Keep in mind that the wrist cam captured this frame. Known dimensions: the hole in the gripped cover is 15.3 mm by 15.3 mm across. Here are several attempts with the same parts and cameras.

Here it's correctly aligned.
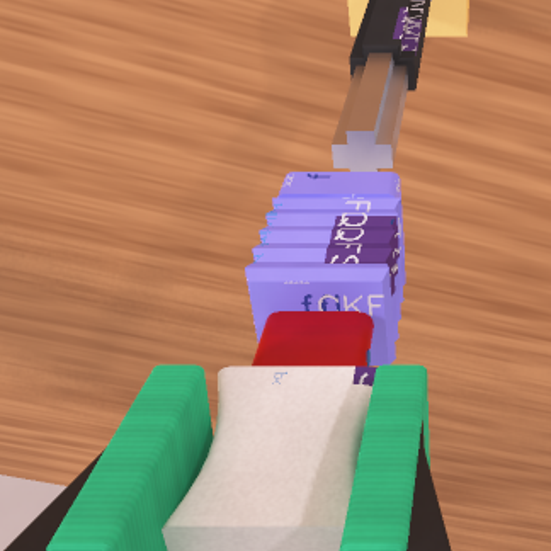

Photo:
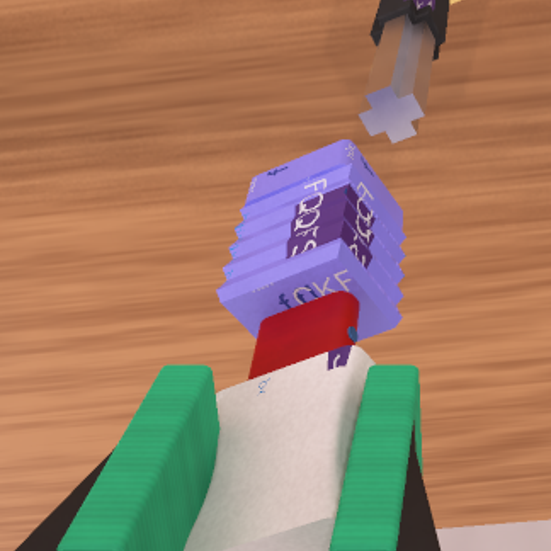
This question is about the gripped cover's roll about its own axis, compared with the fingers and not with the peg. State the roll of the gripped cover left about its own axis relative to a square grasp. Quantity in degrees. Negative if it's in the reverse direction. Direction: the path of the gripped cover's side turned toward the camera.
25

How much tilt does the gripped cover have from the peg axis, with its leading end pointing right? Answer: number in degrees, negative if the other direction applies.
-4

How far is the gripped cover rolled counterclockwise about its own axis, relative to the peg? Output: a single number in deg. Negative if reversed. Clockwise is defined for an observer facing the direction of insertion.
2

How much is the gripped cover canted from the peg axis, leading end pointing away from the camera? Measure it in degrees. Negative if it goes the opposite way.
-5

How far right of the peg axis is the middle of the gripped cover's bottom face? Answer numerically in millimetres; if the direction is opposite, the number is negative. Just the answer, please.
-9
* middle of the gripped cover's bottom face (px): (329, 196)
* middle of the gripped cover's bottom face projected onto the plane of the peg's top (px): (348, 131)

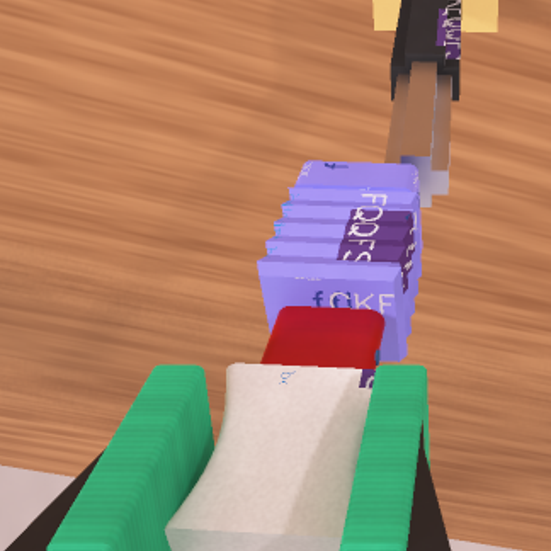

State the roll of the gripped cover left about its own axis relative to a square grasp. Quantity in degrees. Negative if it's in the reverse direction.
0

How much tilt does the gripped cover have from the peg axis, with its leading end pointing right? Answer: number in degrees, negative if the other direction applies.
4

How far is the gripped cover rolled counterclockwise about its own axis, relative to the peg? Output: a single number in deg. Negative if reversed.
1

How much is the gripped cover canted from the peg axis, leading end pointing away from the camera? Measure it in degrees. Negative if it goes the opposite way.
-1

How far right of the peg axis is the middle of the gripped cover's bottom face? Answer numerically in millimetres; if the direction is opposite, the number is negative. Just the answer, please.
-10
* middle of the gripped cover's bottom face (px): (364, 207)
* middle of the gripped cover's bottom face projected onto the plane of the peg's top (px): (369, 180)
